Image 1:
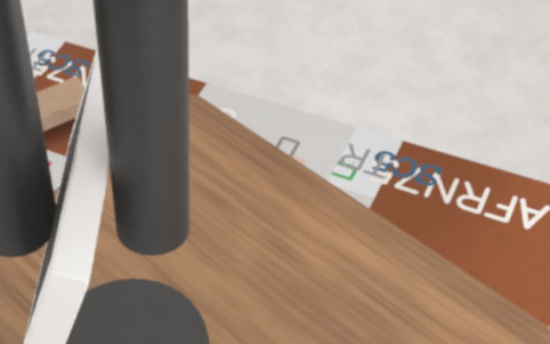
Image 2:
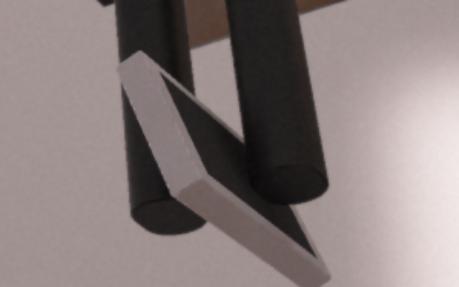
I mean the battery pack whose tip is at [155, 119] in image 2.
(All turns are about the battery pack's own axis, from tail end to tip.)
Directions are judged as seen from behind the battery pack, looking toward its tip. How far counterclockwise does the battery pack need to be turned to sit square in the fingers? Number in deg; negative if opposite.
18
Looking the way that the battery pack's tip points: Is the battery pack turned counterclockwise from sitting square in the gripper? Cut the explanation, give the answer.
No
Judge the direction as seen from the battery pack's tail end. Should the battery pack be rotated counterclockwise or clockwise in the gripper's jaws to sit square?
Counterclockwise
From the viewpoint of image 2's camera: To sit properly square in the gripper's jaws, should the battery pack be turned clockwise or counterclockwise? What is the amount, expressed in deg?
Clockwise, 18°
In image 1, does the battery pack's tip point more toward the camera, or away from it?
Away
